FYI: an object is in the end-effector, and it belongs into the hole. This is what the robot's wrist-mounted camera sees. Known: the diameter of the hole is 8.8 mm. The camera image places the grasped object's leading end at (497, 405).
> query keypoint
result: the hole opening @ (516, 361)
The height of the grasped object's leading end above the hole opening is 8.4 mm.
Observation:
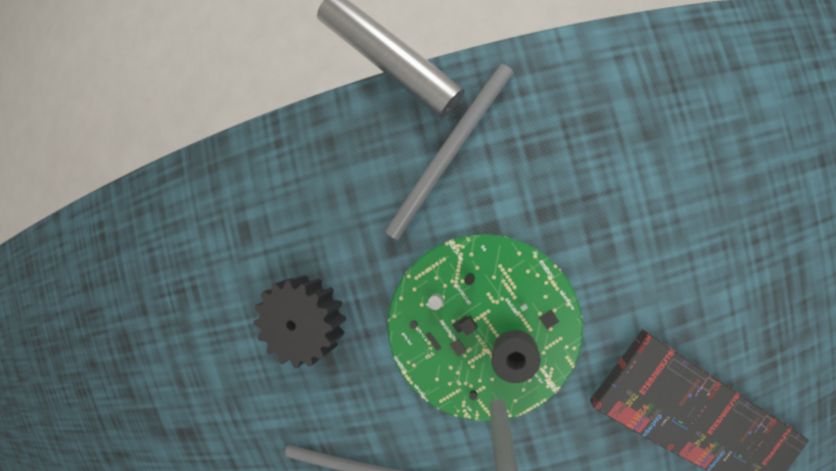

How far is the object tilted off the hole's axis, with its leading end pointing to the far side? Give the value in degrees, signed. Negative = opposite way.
2.2
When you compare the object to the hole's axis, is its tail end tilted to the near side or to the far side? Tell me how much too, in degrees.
2.2° to the near side
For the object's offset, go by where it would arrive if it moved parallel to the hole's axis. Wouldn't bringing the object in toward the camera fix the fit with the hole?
Yes
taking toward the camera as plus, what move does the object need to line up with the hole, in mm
+19.1 mm
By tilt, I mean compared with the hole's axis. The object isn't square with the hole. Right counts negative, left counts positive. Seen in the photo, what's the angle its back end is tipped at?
-3.4°
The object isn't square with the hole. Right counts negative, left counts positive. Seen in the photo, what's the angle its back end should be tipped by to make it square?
3.4°
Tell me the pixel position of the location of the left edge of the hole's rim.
(506, 361)
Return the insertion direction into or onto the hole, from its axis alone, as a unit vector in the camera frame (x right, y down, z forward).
[-0.01, 0.01, 1.00]
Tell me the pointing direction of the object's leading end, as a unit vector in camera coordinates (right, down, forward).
[-0.07, 0.05, 1.00]
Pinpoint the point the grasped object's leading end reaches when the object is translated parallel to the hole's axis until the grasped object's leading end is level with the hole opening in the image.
(497, 398)
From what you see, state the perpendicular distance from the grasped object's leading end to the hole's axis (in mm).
21.1
